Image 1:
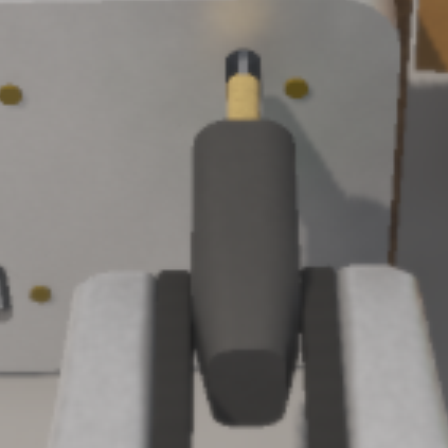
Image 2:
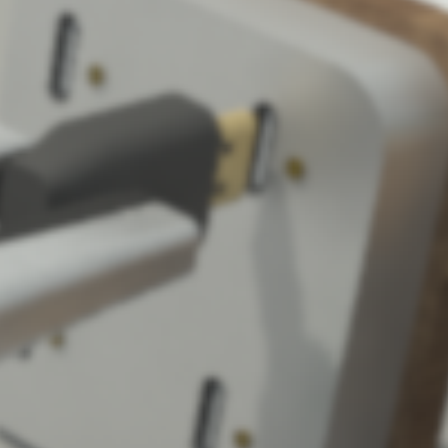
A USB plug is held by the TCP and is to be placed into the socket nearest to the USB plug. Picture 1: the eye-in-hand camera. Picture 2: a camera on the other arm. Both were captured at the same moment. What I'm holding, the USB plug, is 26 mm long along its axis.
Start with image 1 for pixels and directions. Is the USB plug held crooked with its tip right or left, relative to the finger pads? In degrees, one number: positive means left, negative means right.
-0.5
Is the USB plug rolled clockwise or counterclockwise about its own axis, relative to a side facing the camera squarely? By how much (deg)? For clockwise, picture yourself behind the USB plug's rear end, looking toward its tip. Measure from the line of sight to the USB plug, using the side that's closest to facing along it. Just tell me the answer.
0.4° counterclockwise
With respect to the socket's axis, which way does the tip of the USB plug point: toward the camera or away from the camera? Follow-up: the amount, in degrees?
0.3° toward
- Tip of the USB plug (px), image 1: [243, 108]
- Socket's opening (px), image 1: [243, 87]
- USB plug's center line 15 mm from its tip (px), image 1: [245, 257]
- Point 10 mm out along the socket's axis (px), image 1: [246, 181]
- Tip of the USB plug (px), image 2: [240, 155]
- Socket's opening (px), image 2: [258, 150]
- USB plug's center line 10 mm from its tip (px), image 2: [159, 179]
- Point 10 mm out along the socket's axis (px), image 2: [179, 173]
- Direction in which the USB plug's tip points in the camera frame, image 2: [0.76, -0.28, 0.59]
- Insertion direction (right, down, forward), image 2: [0.76, -0.28, 0.59]
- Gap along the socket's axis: 2.3 mm
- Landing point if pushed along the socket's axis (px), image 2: [258, 150]
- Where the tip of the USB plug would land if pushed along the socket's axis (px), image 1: [243, 87]
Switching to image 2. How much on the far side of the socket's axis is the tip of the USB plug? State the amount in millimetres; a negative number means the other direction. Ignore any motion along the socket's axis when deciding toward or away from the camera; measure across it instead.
0.0
